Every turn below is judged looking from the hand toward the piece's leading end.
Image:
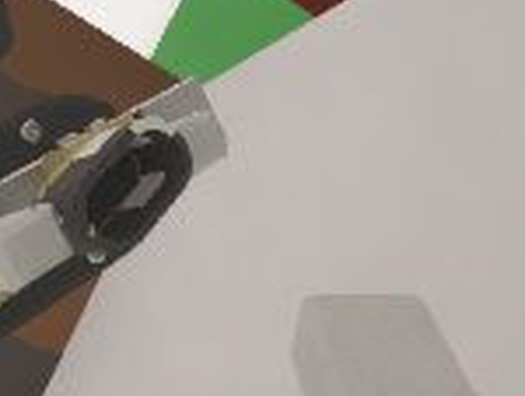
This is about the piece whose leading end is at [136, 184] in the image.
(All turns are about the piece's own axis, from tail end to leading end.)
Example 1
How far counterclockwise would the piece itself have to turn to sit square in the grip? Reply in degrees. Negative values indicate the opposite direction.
+18
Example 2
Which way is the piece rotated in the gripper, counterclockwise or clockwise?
clockwise
